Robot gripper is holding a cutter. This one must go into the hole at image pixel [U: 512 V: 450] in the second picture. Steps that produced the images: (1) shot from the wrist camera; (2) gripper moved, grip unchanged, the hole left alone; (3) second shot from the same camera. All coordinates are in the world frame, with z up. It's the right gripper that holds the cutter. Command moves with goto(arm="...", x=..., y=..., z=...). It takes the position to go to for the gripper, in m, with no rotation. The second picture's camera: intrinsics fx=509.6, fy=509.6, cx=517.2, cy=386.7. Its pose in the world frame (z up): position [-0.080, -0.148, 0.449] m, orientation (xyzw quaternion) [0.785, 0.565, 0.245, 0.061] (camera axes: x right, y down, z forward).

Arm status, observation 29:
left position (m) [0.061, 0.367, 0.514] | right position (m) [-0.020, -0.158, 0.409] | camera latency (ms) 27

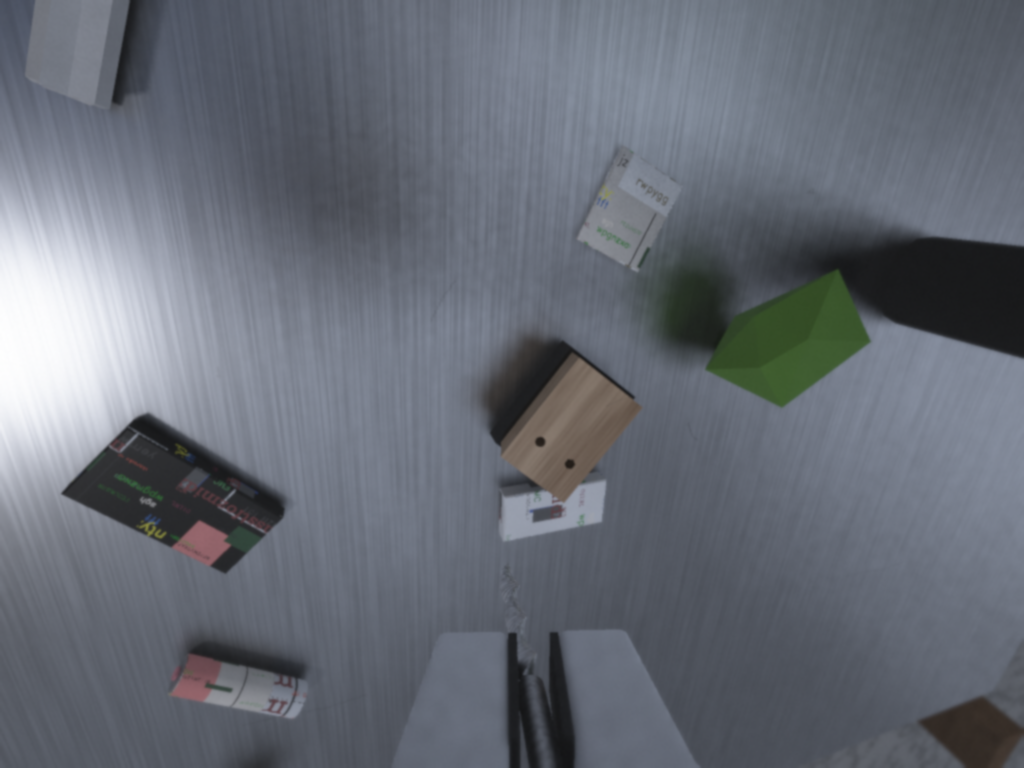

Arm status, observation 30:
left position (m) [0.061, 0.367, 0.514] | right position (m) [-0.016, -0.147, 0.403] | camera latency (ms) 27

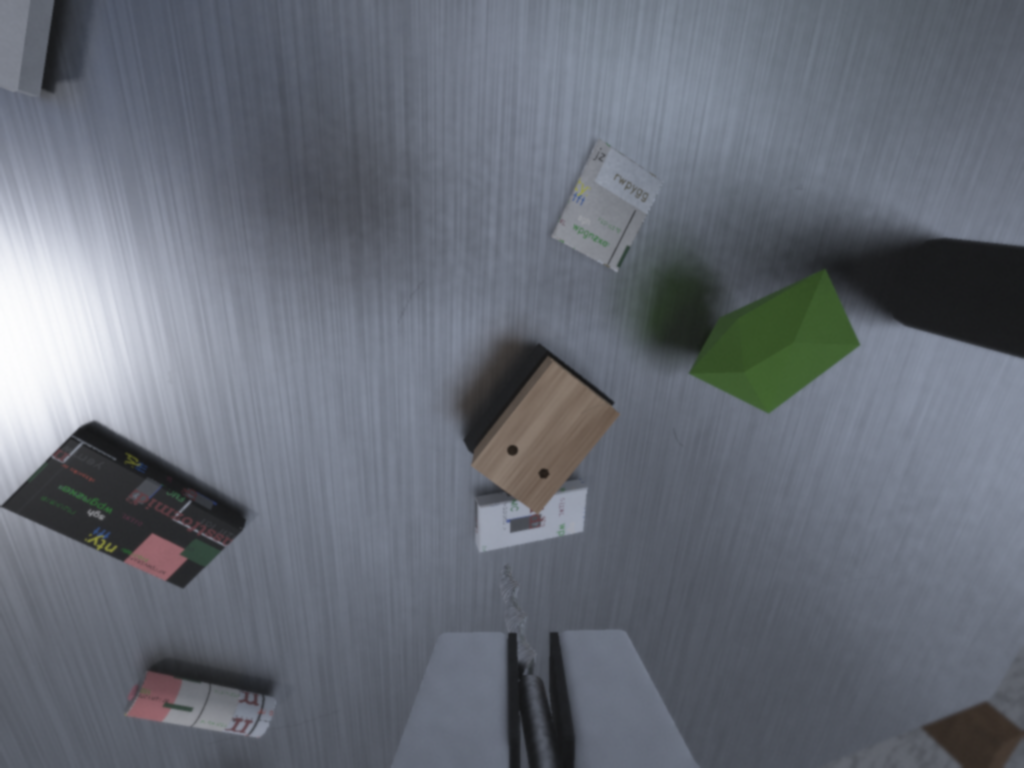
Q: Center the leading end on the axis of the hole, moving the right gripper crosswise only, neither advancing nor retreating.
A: goto(arm="right", x=-0.015, y=-0.145, z=0.404)
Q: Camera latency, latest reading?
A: 27 ms
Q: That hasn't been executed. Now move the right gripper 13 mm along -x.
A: goto(arm="right", x=-0.029, y=-0.147, z=0.403)
